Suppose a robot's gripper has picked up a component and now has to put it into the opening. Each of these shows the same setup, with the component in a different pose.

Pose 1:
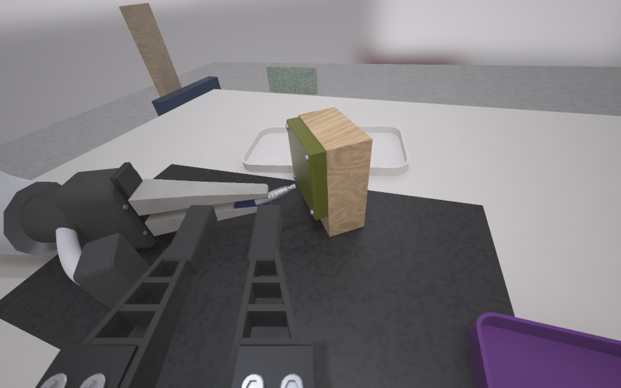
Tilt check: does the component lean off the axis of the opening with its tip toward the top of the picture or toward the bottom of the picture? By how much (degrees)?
up, 7.9°

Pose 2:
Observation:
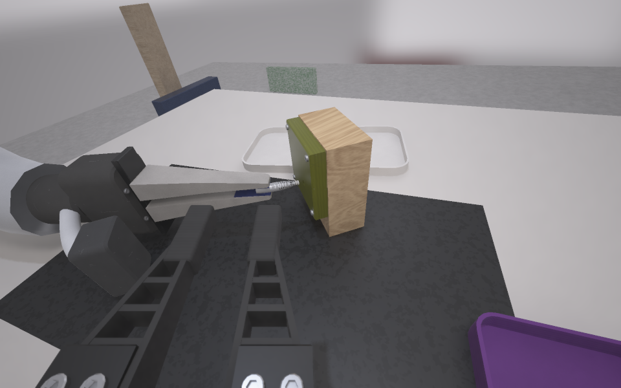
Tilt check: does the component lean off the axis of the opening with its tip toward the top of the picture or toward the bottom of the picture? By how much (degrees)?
down, 4.2°

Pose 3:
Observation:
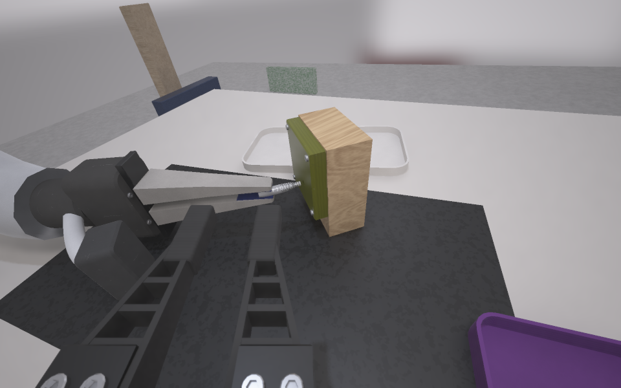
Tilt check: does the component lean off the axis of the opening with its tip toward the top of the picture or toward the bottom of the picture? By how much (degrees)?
up, 0.1°

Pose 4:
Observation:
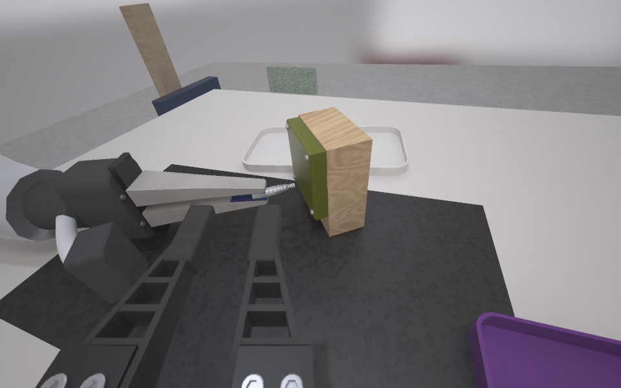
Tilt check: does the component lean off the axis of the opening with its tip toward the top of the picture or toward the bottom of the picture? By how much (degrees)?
0.0°

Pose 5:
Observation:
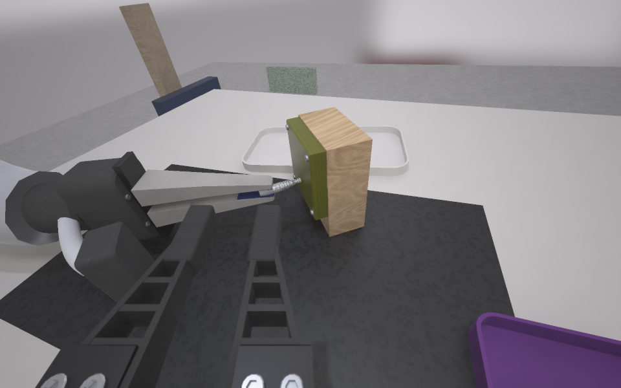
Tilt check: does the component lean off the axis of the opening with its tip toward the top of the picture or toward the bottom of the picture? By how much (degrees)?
up, 3.2°

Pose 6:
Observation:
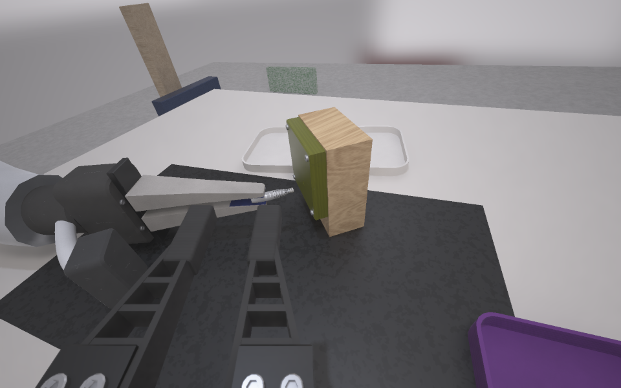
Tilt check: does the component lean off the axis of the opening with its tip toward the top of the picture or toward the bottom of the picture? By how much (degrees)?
down, 1.2°

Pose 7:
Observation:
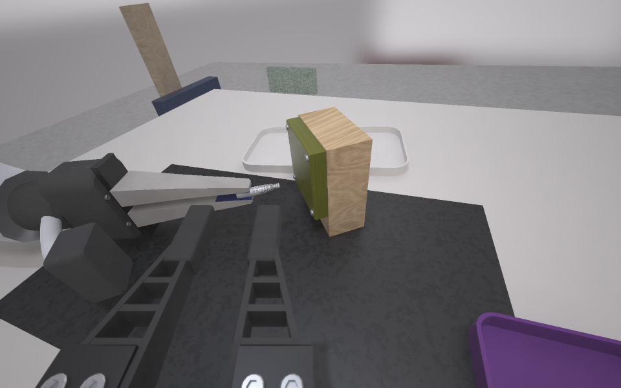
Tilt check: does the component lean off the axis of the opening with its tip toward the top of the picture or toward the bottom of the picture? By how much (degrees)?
down, 1.4°

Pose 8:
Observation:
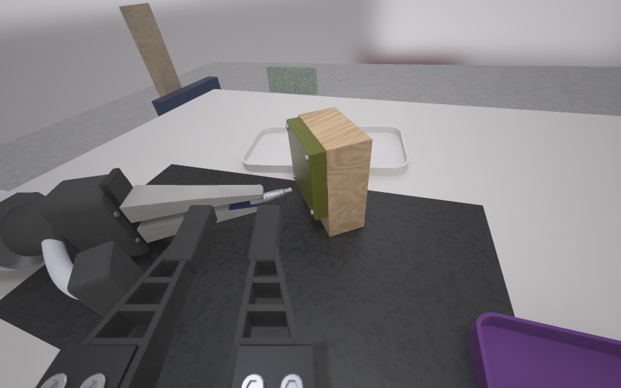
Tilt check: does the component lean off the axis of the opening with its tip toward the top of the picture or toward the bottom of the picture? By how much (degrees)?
up, 2.0°
